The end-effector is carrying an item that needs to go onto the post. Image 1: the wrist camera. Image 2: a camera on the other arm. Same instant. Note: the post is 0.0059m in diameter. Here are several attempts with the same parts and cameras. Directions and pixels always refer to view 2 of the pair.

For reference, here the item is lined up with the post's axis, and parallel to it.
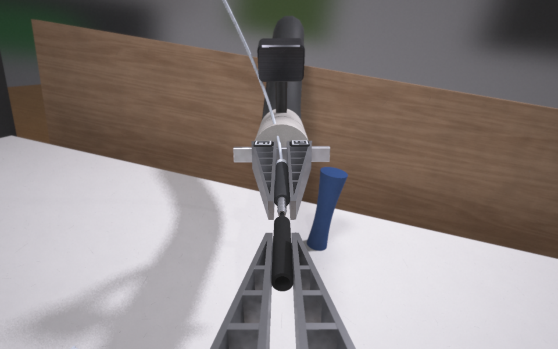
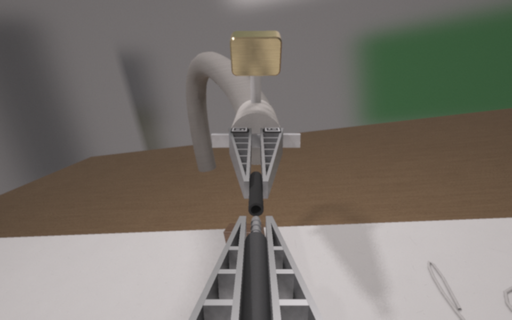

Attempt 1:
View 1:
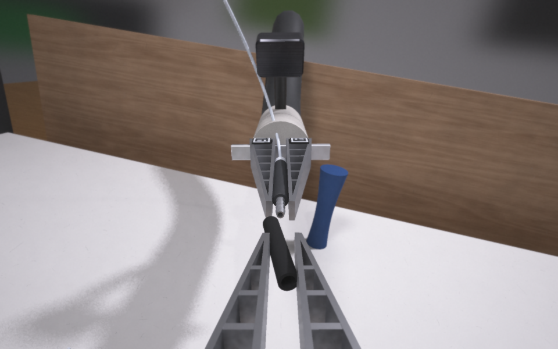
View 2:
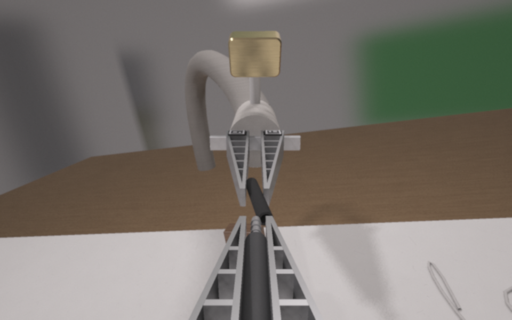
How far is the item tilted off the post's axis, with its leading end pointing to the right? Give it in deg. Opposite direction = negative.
10.6
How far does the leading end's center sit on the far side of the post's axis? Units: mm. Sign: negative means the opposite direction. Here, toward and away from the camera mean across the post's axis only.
2.8
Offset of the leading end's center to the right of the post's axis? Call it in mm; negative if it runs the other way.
5.5
